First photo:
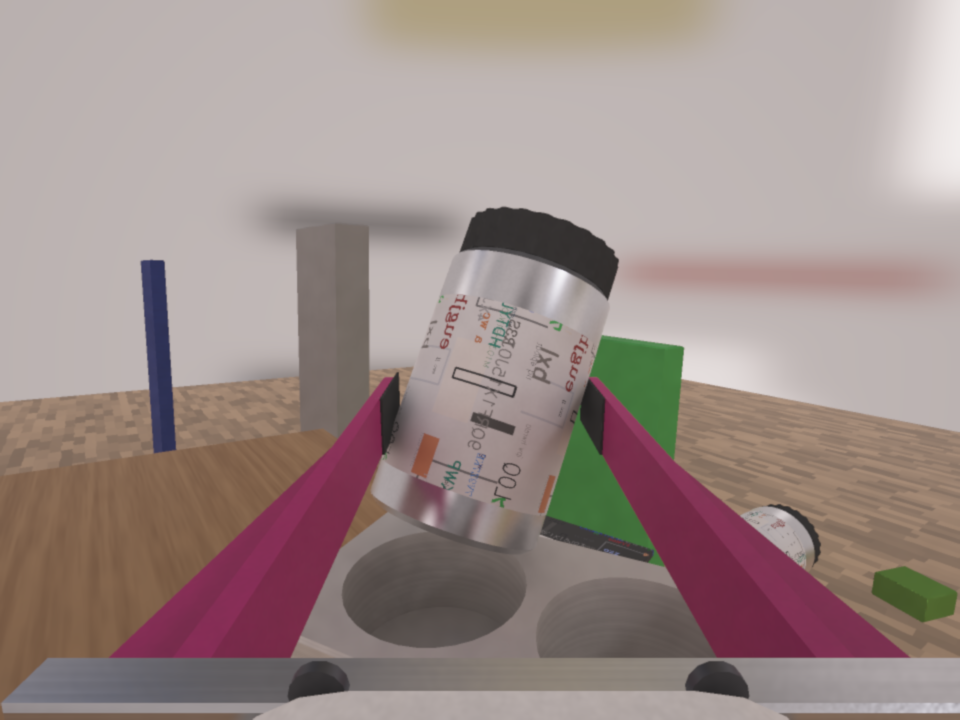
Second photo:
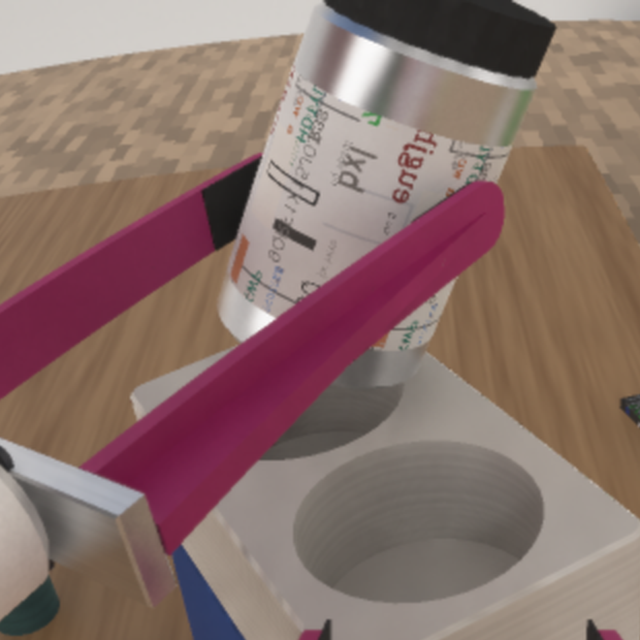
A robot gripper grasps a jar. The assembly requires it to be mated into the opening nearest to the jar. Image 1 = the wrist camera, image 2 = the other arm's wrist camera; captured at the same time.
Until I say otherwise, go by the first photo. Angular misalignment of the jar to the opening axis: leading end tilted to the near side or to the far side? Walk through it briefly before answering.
If it were straight, the jar would be seen about 60° from end-on
It's seen about 80° from end-on
Its tail end leans 80 - 60 = 20° to the far side, so its leading end points to the near side
So: Near side
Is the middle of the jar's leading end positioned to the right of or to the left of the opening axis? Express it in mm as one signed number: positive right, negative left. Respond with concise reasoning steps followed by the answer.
Leading end at (451, 522), opening at (435, 579)
Gap along the axis ≈ 14.7 mm
Pushed straight in, it lands at (451, 566)
Its miss has a component of 16.5 px right
Scale that way ≈ 3.42 px/mm
Offset = 16.5 / 3.42 = 4.8 mm
So: 4.8
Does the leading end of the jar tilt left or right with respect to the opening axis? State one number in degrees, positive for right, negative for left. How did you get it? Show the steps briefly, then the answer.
Leading end at (451, 522)
50 mm back along its center line: (504, 362)
If it were straight, that would be at (449, 355)
The difference has a component of 59.3 px right
At about 3.45 px/mm, that's 59.3 / 3.45 = 17.2 mm
Its tail end leans asin(17.2 / 50) = 20° that way, so its leading end points left
So: -20
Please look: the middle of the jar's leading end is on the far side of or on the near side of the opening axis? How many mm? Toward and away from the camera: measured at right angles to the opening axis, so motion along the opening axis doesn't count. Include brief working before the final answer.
The first photo: leading end at (451, 522), opening at (435, 579)
The second photo: leading end at (317, 336), opening at (298, 396)
Let g be the gap along the axis, d the offset away from the first photo's camera, and s the offset to the right in the first photo
s ≈ 4.8 mm
In the first photo it looks 15.3 mm out along the axis: 0.82 g + 0.58 d - 0.01 s = 15.3
In the second photo it looks 7.4 mm across the axis (right is positive): 0.66 d + 0.75 s = 7.4
Solving: g = 14.6 mm, d = 5.8 mm
So: 5.8 mm to the far side
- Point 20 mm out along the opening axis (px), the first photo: (434, 516)
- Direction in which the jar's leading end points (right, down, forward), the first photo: [-0.32, 0.94, -0.13]
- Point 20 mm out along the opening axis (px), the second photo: (283, 326)
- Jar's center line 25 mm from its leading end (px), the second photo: (350, 244)
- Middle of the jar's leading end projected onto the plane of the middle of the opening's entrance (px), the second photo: (327, 387)
